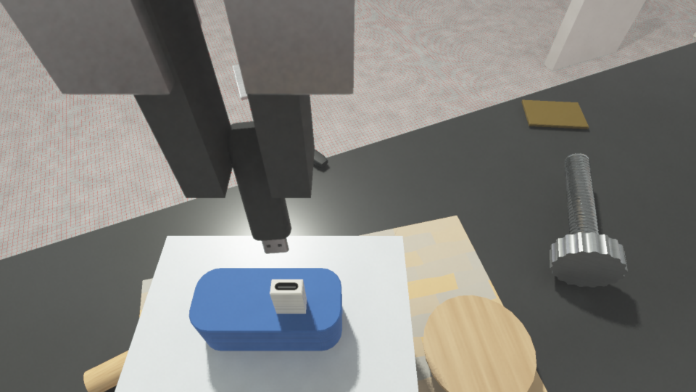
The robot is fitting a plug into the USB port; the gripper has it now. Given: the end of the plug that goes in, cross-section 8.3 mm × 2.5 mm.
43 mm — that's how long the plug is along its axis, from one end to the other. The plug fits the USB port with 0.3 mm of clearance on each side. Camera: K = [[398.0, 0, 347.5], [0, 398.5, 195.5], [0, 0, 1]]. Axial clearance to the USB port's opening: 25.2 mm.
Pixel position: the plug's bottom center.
[276, 251]

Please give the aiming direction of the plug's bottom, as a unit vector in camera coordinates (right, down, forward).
[0.11, 0.86, 0.51]

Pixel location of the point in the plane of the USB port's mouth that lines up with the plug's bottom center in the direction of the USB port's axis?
[286, 286]

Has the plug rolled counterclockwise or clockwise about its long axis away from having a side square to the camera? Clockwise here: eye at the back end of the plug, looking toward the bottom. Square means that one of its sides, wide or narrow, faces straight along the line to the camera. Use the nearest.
clockwise

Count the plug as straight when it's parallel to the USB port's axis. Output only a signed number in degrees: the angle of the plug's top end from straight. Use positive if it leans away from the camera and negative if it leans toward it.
21

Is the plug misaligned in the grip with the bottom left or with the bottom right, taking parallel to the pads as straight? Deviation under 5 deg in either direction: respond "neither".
right
